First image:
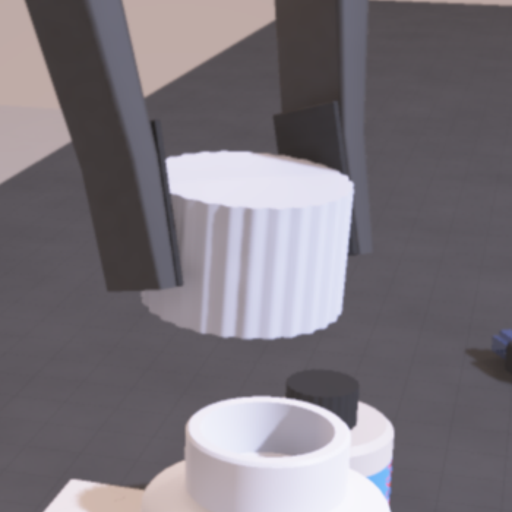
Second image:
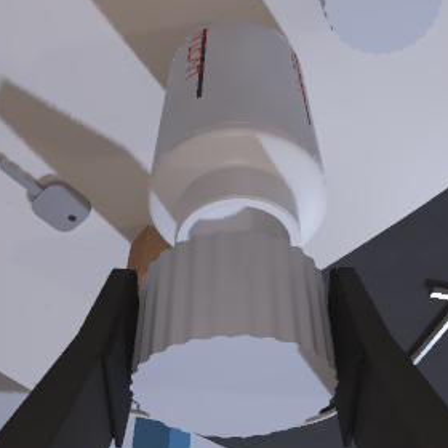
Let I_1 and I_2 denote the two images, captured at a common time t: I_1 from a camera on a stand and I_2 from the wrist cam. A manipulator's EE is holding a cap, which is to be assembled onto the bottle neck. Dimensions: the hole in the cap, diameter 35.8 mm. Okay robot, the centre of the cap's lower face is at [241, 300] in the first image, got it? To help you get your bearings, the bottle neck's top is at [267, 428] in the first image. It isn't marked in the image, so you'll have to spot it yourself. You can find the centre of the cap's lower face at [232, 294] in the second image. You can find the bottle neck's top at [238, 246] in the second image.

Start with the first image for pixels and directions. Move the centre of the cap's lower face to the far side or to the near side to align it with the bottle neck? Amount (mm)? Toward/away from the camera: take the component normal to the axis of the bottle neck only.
near side, 6.5 mm
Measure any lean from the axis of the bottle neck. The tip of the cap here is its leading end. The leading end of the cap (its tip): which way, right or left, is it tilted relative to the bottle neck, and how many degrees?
Left, 2.2°
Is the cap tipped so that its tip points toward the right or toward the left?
Its tip points toward the left.
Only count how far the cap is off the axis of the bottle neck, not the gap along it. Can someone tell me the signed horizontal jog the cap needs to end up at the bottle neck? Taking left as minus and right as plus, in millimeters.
+6.4 mm
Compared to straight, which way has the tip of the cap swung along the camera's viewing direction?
Away from the camera
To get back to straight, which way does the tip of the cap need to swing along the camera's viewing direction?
Toward the camera
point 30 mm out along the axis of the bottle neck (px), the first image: [273, 291]
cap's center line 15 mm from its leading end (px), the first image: [246, 231]
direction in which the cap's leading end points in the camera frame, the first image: [-0.05, 0.94, 0.34]
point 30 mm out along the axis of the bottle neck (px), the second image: [239, 334]
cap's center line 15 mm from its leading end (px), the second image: [233, 348]
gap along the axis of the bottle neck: 25.5 mm
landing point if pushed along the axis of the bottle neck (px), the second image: [232, 220]
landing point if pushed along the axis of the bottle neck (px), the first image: [237, 414]
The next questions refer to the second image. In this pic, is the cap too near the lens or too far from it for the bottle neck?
Too near
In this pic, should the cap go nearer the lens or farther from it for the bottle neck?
Farther
